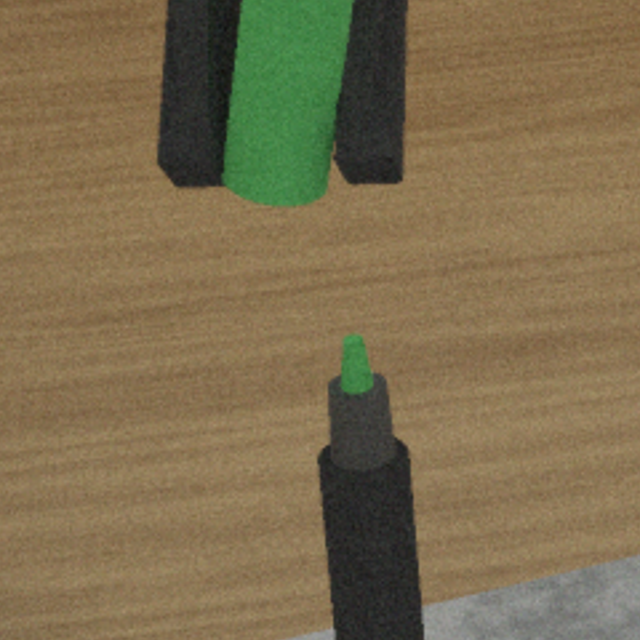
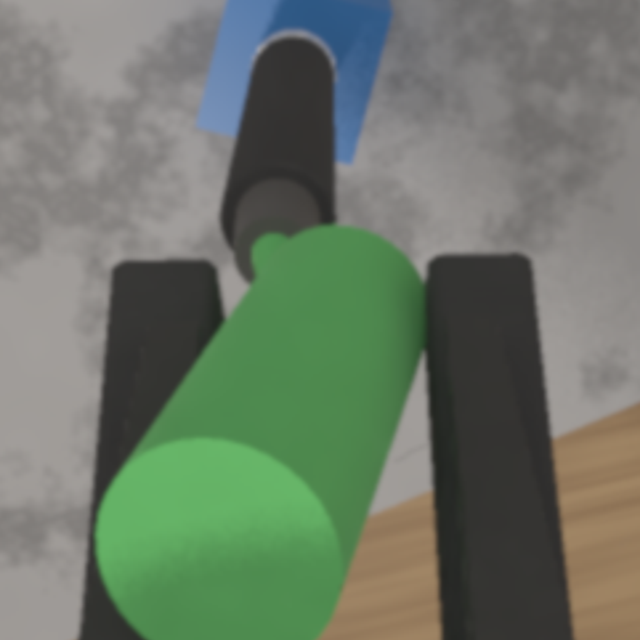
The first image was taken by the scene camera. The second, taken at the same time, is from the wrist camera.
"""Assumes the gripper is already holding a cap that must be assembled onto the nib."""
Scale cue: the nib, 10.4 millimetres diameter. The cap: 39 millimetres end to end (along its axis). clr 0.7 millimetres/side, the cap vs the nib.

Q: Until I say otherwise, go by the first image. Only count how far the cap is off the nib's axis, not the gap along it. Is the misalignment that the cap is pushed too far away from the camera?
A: No
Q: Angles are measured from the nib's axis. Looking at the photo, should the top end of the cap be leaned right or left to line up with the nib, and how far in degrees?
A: Left, 12°
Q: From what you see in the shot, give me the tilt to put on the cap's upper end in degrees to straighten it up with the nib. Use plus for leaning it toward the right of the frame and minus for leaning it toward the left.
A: -12°
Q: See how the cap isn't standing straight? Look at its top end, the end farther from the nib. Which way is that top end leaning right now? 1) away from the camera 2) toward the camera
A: 2
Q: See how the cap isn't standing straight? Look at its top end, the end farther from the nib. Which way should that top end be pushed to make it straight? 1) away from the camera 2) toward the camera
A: 1
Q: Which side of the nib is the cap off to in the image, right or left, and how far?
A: Left, 10 mm
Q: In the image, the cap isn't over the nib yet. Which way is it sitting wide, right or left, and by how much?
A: Left, 10 mm
